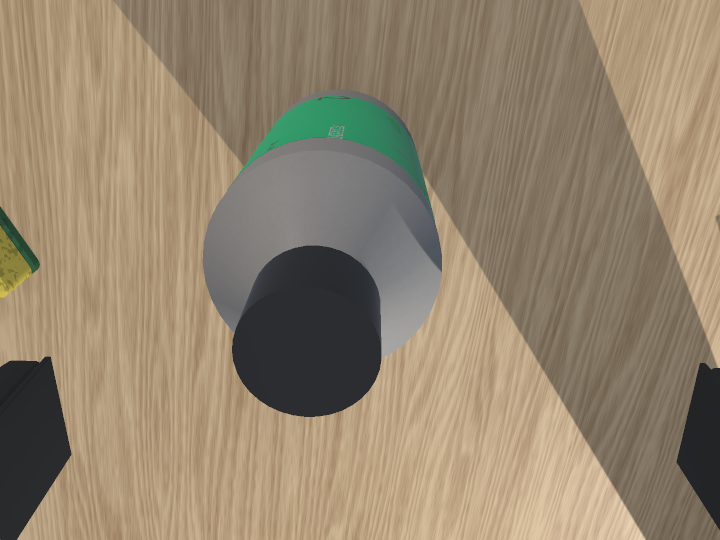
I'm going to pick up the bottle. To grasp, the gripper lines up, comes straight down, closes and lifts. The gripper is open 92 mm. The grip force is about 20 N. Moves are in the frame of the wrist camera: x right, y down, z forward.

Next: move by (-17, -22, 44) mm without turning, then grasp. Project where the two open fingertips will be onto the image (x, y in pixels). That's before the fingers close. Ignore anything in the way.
(73, 264) and (502, 267)

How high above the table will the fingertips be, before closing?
112 mm

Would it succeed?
Yes.
